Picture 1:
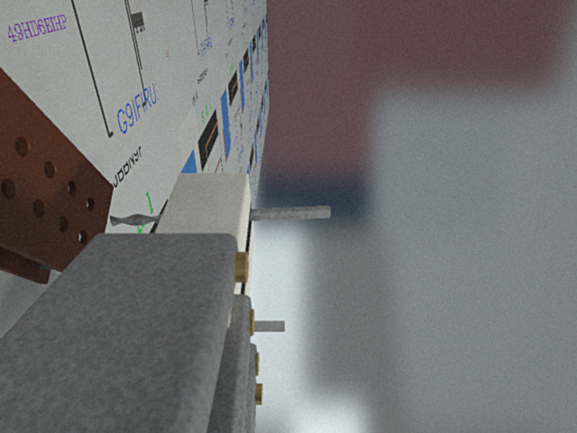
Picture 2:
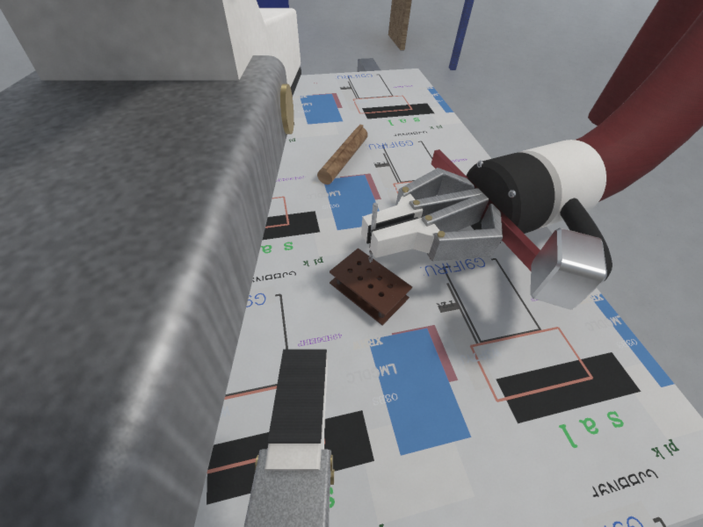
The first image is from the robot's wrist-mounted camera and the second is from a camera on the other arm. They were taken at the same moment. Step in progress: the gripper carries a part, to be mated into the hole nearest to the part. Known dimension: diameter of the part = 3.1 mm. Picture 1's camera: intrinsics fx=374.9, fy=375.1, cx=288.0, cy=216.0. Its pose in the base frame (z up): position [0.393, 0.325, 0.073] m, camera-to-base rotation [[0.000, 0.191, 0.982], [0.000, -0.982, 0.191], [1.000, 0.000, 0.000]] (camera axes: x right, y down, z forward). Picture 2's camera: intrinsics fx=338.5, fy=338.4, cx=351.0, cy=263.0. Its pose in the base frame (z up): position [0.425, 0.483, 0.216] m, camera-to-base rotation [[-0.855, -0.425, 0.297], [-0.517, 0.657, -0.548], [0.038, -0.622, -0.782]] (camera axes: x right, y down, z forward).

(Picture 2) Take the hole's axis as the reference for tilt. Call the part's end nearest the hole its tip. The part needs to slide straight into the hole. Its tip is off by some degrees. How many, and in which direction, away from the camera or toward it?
2 degrees, away from the camera.

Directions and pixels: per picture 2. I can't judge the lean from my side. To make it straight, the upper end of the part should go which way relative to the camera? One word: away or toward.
away

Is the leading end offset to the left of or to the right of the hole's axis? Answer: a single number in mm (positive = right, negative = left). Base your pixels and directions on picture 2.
-0.1

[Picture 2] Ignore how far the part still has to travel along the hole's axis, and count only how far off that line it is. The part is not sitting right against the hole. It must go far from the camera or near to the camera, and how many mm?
Far from the camera, by 0.9 mm.

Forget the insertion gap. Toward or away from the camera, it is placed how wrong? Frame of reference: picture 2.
Too much toward the camera
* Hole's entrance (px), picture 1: (64, 224)
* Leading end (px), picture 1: (111, 220)
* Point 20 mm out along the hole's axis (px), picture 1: (142, 224)
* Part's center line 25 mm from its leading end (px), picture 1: (210, 216)
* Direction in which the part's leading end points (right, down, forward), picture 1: [-1.00, 0.04, -0.01]
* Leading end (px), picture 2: (370, 261)
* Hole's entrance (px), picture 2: (369, 270)
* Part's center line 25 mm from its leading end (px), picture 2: (372, 238)
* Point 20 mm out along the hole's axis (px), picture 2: (371, 253)
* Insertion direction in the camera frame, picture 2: [-0.04, 0.62, 0.78]
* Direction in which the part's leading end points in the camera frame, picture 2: [-0.01, 0.60, 0.80]
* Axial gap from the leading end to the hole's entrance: 12.1 mm
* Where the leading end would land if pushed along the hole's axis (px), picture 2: (368, 271)
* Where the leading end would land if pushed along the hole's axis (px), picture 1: (63, 220)
